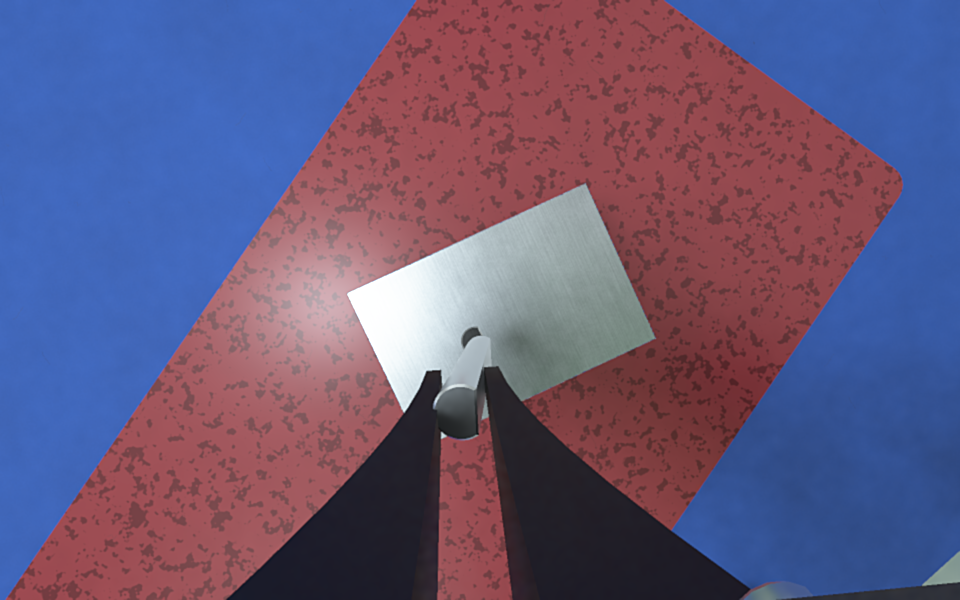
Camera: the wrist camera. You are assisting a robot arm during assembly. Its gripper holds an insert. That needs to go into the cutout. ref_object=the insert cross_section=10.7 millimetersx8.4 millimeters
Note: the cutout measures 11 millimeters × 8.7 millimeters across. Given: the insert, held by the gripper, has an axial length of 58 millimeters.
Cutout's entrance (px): (475, 341)
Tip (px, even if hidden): (481, 351)
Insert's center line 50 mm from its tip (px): (465, 399)
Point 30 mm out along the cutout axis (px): (476, 351)
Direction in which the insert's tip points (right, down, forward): [0.07, -0.07, 1.00]
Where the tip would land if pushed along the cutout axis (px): (478, 339)
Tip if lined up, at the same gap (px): (477, 354)

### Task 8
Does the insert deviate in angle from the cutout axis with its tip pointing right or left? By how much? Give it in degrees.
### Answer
Right, 6°

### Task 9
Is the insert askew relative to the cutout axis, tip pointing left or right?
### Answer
Right

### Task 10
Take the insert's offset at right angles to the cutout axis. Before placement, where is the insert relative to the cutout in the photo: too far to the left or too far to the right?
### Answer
It's too far to the right.

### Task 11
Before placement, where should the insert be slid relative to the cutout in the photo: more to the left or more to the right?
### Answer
It should be slid more to the left.

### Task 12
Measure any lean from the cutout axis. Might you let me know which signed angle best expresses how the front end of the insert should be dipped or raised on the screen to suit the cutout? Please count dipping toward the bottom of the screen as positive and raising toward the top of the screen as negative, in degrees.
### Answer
+3°

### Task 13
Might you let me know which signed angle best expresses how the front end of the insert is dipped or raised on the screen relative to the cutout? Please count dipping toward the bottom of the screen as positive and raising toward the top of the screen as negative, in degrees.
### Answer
-3°

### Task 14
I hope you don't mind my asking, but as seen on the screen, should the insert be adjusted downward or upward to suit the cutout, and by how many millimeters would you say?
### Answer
Downward, 0.8 mm

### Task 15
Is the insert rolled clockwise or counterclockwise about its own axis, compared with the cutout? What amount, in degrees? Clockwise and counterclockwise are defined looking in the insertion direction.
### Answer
Clockwise, 22°

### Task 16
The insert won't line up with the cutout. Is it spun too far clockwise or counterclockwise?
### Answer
It's spun 22° too far clockwise.
